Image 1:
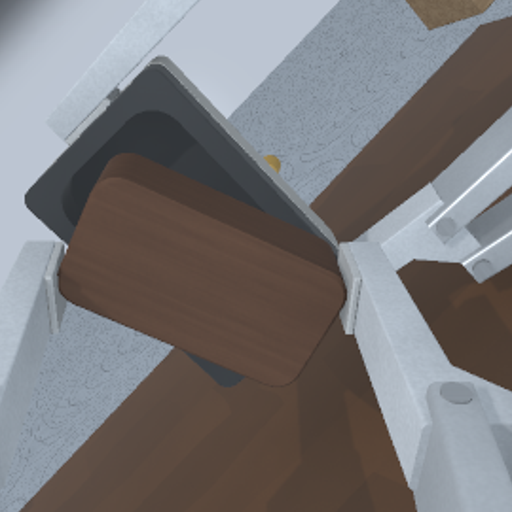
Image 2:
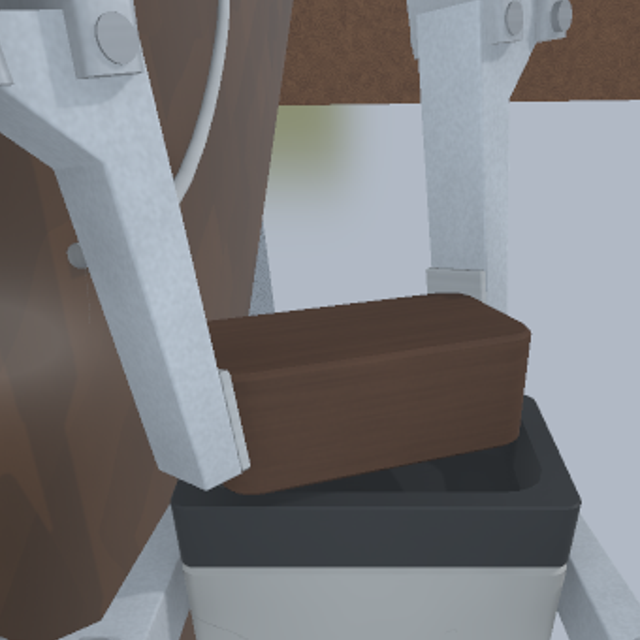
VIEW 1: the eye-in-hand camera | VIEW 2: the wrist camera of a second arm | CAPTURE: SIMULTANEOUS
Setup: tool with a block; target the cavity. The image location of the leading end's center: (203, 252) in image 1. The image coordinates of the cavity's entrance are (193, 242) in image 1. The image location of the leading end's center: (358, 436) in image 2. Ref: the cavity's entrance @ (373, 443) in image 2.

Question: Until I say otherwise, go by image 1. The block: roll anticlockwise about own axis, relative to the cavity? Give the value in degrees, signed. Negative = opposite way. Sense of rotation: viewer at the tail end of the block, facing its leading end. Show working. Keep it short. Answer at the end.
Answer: Across its leading end, its midline runs from (94, 203) to (307, 298)
Matched to the cavity, that would run from (117, 168) to (281, 328)
So it's rolled about 21° anticlockwise
=> 21
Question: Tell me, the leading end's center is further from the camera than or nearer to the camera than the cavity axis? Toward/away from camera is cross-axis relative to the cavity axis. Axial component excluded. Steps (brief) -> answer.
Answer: Image 1: leading end at (203, 252), cavity at (193, 242)
Image 2: leading end at (358, 436), cavity at (373, 443)
Let g be the gap along the axis, d the offset away from image 1's camera, and s the offset to the right in image 1
s ≈ 2.4 mm
In image 1 it looks 2.0 mm out along the axis: 0.33 g + 0.94 d - 0.02 s = 2.0
In image 2 it looks 1.2 mm out along the axis: 0.87 g + 0.34 d - 0.35 s = 1.2
Solving: g = 1.7 mm, d = 1.6 mm
=> Further
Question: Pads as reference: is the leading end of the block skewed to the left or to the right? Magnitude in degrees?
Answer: Right, 3°
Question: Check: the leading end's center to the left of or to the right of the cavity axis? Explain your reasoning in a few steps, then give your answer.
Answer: Leading end at (203, 252), cavity at (193, 242)
Gap along the axis ≈ 1.8 mm
Pushed straight in, it lands at (203, 249)
Its miss has a component of 10.4 px to the right
Scale that way ≈ 4.4 px/mm
Offset = 10.4 / 4.4 = 2.4 mm
=> Right
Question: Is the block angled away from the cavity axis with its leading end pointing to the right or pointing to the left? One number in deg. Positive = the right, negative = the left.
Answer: 1
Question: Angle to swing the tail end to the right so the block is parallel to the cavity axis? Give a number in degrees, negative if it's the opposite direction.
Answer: 1
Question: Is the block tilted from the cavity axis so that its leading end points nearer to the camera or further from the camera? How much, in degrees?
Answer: Nearer, 3°
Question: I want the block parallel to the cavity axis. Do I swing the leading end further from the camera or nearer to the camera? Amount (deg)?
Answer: Further, 3°
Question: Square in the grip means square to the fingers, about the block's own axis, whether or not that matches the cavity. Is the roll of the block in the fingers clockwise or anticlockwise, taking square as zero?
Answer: Clockwise
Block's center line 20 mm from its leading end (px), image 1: (200, 290)
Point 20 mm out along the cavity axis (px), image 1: (191, 275)
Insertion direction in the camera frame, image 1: [0.02, -0.38, 0.92]
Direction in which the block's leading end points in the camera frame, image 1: [0.05, -0.42, 0.90]
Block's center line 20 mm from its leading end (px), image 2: (357, 329)
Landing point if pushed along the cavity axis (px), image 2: (358, 444)
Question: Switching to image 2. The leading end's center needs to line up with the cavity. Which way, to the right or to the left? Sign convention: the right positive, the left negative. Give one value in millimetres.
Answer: 2.8
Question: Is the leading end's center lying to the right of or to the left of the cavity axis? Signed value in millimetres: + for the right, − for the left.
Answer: -2.8
